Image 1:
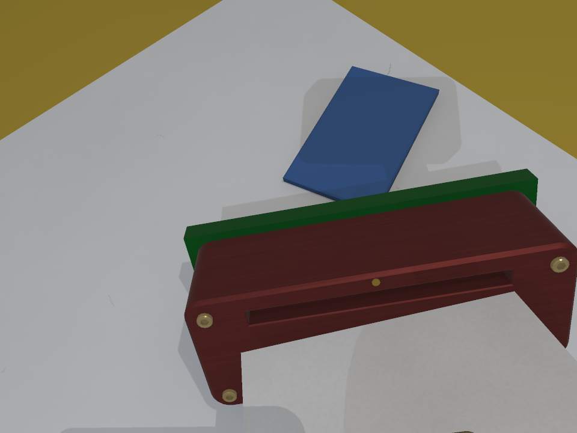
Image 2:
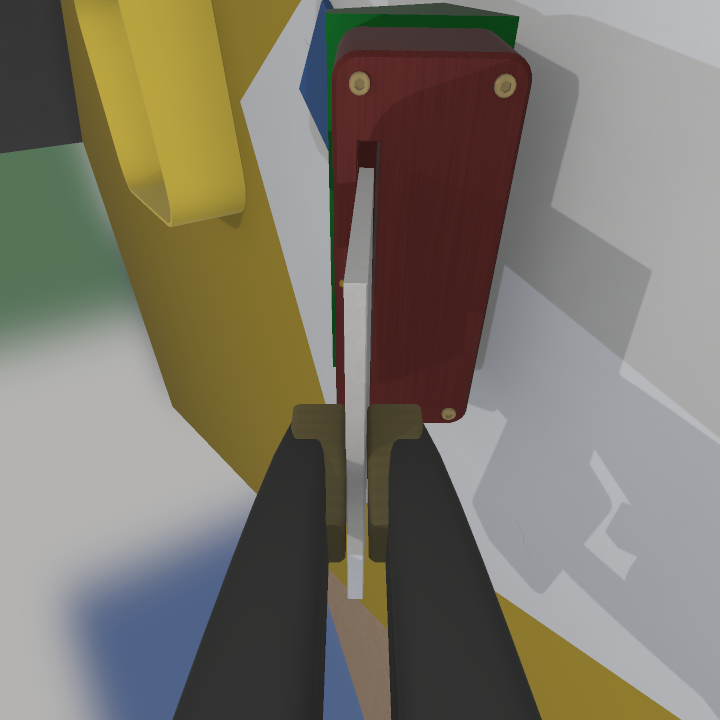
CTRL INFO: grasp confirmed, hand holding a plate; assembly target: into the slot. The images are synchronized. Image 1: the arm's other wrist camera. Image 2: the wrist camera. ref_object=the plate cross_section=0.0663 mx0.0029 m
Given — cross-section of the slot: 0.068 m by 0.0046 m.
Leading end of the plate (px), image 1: (378, 326)
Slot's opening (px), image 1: (377, 298)
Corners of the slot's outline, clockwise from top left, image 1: (245, 312), (513, 270), (512, 284), (249, 325)
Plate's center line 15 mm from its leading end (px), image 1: (397, 371)
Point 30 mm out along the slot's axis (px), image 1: (405, 391)
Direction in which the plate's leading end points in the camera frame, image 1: [-0.10, -0.44, 0.89]
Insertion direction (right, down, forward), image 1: [-0.02, -0.48, 0.87]
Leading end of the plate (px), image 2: (365, 312)
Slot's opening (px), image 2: (365, 283)
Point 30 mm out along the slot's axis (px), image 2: (365, 361)
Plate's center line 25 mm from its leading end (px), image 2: (361, 375)
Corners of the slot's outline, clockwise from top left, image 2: (357, 141), (380, 142), (370, 385), (354, 384)
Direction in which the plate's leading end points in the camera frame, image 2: [0.04, -0.56, 0.83]
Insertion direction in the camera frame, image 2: [0.01, -0.63, 0.78]
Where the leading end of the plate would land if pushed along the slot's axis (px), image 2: (364, 289)
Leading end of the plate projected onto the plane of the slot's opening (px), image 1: (370, 299)
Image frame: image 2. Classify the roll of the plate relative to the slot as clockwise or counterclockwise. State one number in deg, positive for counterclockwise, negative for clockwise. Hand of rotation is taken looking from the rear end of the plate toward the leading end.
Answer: 1
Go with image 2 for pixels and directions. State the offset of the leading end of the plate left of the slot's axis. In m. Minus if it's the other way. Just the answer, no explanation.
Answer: 0.0001
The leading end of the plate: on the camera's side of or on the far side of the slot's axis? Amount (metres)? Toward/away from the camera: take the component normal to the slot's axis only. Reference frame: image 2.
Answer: Far side, 0.0017 m
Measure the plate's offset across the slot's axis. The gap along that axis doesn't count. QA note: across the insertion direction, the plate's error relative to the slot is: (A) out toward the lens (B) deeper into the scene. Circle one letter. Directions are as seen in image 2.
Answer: B
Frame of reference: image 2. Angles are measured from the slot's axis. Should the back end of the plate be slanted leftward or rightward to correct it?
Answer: It should be slanted rightward.
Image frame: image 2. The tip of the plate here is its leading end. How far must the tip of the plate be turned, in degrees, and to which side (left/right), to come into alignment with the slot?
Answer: 2 degrees, left
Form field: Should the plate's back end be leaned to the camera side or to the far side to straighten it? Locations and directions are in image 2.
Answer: The back end should be leaned 5° to the far side.
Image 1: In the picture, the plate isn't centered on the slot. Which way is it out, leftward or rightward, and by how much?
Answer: Leftward, 1.7 mm
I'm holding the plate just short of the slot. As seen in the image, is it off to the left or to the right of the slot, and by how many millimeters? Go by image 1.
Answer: To the left, 1.7 mm
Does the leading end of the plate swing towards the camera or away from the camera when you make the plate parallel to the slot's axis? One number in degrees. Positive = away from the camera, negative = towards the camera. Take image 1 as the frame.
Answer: -1
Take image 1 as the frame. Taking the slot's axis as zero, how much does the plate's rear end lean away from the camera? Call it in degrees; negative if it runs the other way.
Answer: -1
